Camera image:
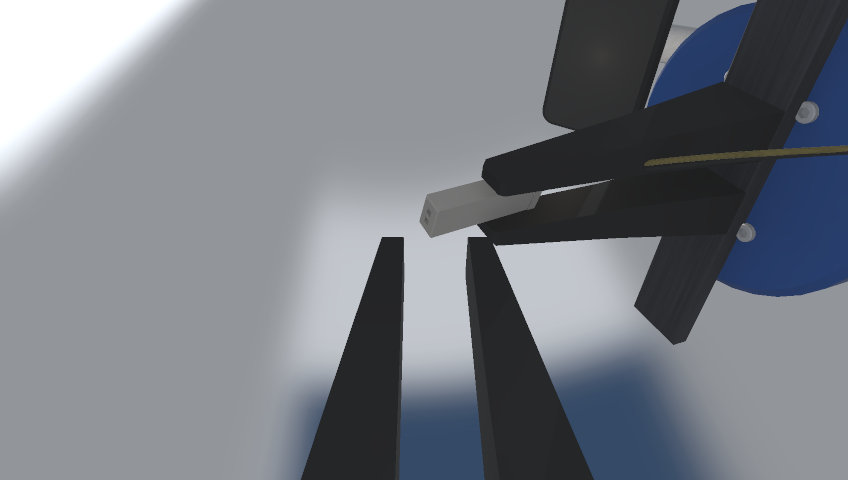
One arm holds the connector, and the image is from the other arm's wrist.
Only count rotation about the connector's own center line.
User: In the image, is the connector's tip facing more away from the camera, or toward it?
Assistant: toward

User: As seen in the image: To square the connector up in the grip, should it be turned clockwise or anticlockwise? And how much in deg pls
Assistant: 14° anticlockwise
